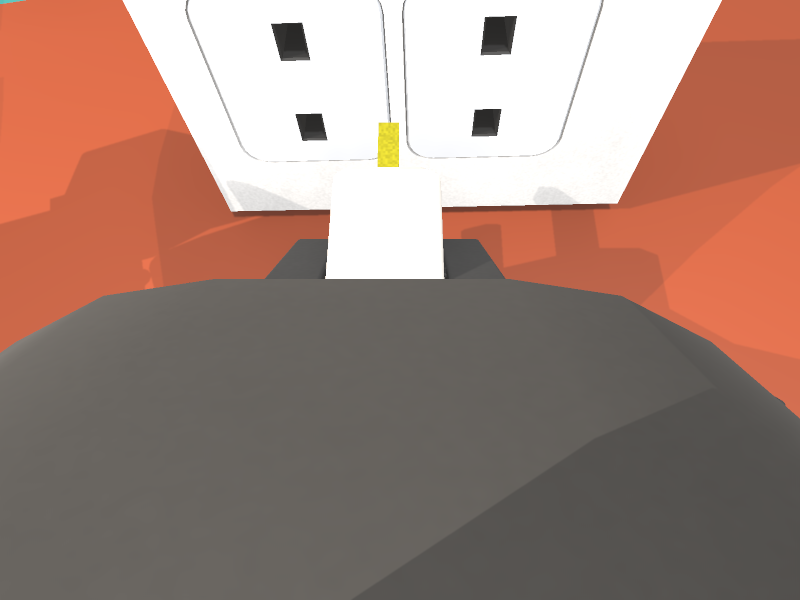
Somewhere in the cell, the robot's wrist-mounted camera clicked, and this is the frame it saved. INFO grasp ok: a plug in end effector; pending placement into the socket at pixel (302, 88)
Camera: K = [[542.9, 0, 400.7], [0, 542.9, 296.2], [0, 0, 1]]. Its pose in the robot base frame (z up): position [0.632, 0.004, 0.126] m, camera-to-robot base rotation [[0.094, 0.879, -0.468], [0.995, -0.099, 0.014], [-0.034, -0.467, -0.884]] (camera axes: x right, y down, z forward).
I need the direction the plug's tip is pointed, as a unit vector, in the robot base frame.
[-0.99, 0.10, 0.03]
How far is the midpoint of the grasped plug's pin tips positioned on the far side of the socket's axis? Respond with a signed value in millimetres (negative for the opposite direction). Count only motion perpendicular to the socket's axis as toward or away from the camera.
9
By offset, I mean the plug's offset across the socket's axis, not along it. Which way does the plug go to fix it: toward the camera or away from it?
Toward the camera, 9 mm.
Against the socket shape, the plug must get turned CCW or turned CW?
CCW
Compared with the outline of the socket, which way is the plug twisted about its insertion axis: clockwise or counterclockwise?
It's twisted clockwise.
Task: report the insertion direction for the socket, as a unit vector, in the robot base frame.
[-1.00, 0.09, 0.00]
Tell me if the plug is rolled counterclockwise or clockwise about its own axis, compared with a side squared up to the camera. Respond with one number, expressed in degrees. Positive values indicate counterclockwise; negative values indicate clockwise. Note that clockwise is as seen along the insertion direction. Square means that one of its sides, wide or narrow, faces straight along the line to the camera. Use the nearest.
1.7
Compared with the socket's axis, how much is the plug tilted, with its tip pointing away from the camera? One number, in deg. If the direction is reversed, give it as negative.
-1.6
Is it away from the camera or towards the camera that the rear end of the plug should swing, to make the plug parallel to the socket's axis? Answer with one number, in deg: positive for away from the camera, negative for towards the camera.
-1.6
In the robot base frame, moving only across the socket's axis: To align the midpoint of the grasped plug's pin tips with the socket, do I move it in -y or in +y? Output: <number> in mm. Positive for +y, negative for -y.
-18
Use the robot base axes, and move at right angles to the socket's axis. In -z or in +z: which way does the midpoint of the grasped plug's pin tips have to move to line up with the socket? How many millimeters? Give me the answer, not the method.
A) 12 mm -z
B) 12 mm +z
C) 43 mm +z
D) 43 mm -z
B
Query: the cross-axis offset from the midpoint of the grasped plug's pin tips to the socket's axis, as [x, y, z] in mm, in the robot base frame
[-1.7, -17.8, 12.4]
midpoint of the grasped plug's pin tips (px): (390, 167)
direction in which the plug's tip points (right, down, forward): [0.00, -0.90, 0.44]
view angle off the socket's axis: 42.1 degrees
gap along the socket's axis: 11 mm
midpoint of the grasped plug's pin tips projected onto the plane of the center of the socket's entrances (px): (390, 130)
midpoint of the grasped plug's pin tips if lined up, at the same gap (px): (297, 127)
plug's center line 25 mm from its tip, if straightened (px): (389, 265)
